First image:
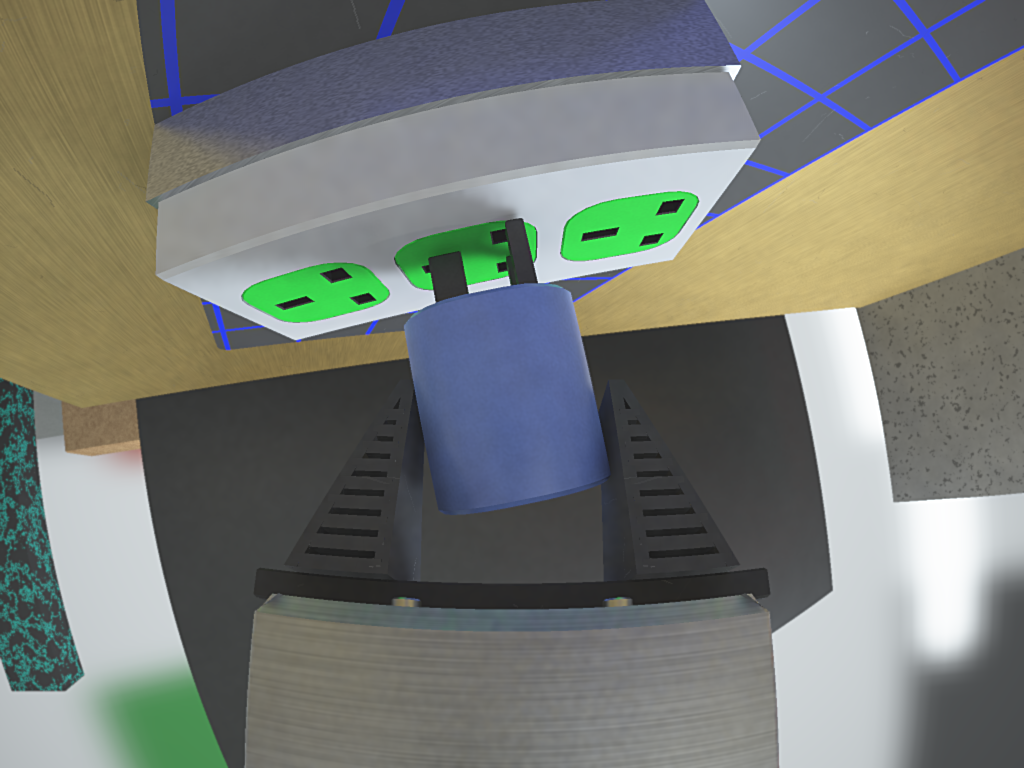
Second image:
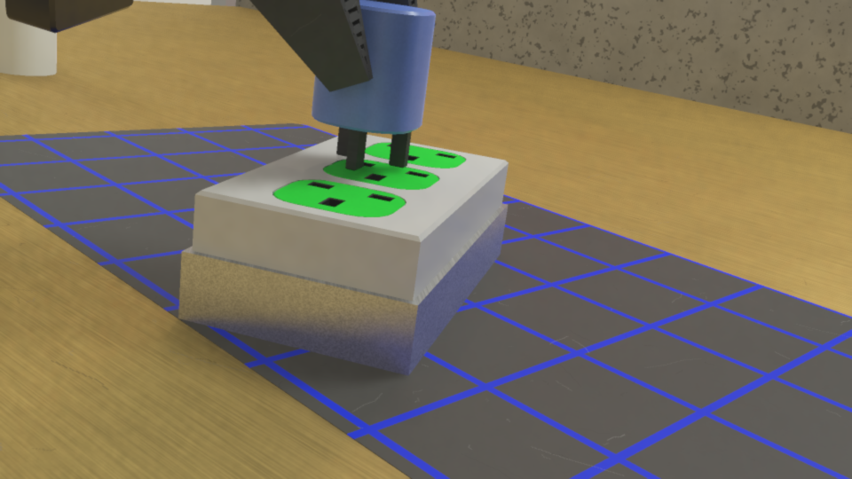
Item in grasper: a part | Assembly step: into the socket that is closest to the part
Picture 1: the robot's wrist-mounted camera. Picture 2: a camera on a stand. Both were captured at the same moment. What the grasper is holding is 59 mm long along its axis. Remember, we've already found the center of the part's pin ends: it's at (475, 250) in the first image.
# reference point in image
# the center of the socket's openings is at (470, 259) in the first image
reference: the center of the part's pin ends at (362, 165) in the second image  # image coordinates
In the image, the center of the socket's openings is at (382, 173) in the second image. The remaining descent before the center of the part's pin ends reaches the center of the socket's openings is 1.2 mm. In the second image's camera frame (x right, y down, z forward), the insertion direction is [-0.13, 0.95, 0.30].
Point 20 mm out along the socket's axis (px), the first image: (484, 332)
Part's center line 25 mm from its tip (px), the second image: (369, 99)
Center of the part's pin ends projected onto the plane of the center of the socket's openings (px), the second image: (361, 168)
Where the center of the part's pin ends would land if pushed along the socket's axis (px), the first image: (474, 245)

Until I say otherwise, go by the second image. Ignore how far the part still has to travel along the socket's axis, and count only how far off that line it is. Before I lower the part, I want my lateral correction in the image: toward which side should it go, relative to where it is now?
The right.

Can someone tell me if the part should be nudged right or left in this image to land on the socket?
It should be nudged right.
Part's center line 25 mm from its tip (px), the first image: (495, 348)
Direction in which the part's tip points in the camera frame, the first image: [-0.20, -0.97, 0.11]

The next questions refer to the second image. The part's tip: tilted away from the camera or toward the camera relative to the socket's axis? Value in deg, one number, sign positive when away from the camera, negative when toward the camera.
0
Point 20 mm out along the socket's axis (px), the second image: (388, 120)

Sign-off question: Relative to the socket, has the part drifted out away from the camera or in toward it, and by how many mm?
Out away from the camera, 4.8 mm
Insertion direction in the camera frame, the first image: [-0.20, -0.97, 0.11]
